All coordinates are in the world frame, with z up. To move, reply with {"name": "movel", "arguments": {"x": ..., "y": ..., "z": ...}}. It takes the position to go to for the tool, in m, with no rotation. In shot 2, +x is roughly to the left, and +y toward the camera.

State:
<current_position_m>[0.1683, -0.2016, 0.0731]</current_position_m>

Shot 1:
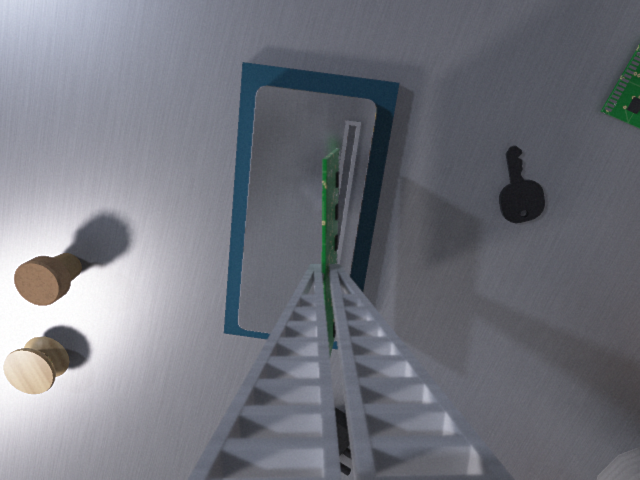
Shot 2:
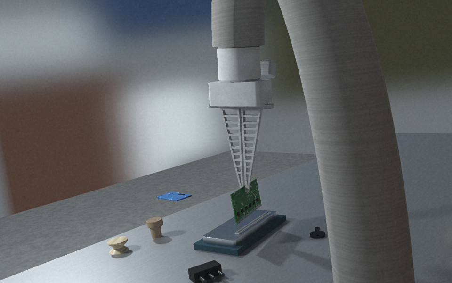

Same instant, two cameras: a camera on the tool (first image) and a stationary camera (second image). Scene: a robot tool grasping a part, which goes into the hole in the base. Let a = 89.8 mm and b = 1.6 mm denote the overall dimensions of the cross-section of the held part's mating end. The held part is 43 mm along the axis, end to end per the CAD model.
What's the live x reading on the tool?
0.1683 m

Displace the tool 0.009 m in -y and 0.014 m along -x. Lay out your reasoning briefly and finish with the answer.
Now at [0.1683, -0.2016, 0.0731]
Move by [-0.0140, -0.0090, 0.0000]
x: 0.1683 - 0.0140 = 0.1543
y: -0.2016 - 0.0090 = -0.2106
z: 0.0731 + 0.0000 = 0.0731
Final answer: {"name": "movel", "arguments": {"x": 0.1543, "y": -0.2106, "z": 0.0731}}
